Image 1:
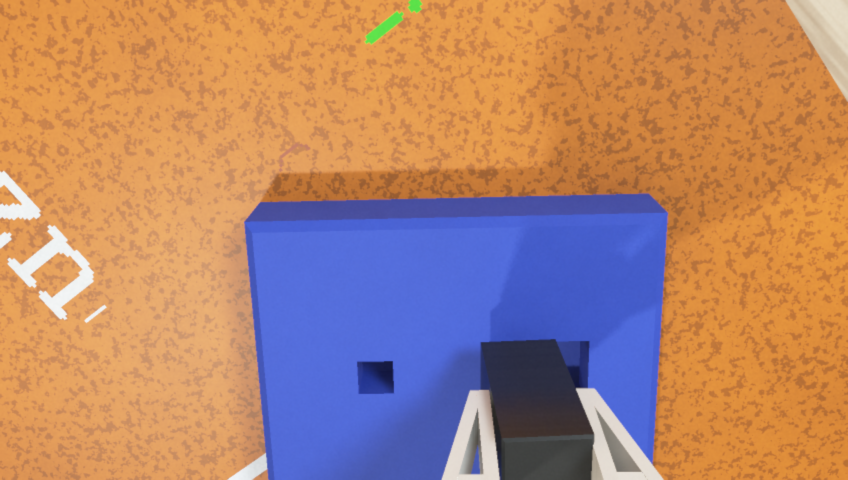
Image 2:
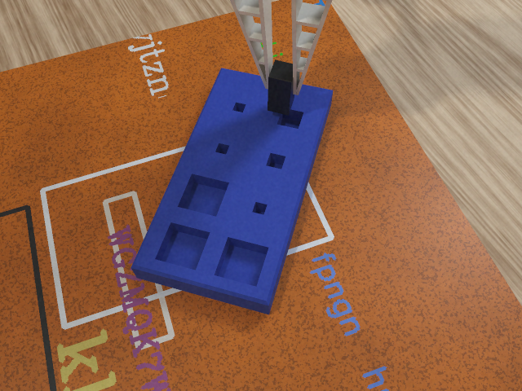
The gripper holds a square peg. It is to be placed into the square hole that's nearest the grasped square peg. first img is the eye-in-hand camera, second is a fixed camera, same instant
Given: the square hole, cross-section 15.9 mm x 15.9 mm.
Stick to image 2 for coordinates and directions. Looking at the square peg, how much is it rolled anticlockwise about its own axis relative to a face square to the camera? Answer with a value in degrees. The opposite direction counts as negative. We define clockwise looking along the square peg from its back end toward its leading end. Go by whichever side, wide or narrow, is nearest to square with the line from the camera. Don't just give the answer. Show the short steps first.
Across its leading end, its midline runs from [271, 102] to [290, 107]
Square to the camera, that would run from [270, 104] to [290, 105]
So it's rolled about 12° clockwise
Final answer: -12

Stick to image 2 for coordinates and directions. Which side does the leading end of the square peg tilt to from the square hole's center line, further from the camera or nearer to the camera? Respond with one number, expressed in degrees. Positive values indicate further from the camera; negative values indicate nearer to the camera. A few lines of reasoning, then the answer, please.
If it were straight, the square peg would be seen about 41° from end-on
It's seen about 37° from end-on
Its back end leans 41 - 37 = 4° nearer to the camera, so its leading end points further from the camera
Final answer: 4

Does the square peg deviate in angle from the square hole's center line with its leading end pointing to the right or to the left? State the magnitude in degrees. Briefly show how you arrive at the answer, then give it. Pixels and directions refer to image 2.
Leading end at [280, 104]
30 mm back along its center line: [282, 77]
If it were straight, that would be at [281, 75]
The difference has a component of 1.7 px to the right
At about 1.49 px/mm, that's 1.7 / 1.49 = 1.1 mm
Its back end leans asin(1.1 / 30) = 2° that way, so its leading end points to the left
Final answer: left, 2°

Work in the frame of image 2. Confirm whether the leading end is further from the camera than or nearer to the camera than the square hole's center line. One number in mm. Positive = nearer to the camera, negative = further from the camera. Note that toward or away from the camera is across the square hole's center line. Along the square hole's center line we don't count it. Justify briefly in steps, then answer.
Image 2: leading end at [280, 104], square hole at [290, 118]
Image 1: leading end at [517, 372], square hole at [552, 374]
Let g be the gap along the axis, d the offset away from image 2's camera, and s the offset to the right in image 2
s ≈ -7.1 mm
In image 2 it looks 9.3 mm out along the axis: 0.63 g + 0.78 d + 0.01 s = 9.3
In image 1 it looks -2.3 mm out along the axis: 0.46 g - 0.89 d + 0.02 s = -2.3
Solving: g = 7.2 mm, d = 6.2 mm
Final answer: -6.2
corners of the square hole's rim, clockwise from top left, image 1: [516, 342], [589, 340], [587, 406], [516, 407]
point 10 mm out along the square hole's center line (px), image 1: [558, 395]
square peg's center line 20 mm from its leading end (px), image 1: [531, 423]
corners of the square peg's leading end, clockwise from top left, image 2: [273, 94], [293, 99], [287, 115], [268, 110]
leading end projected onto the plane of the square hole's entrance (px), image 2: [280, 111]
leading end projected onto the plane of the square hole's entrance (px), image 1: [514, 358]
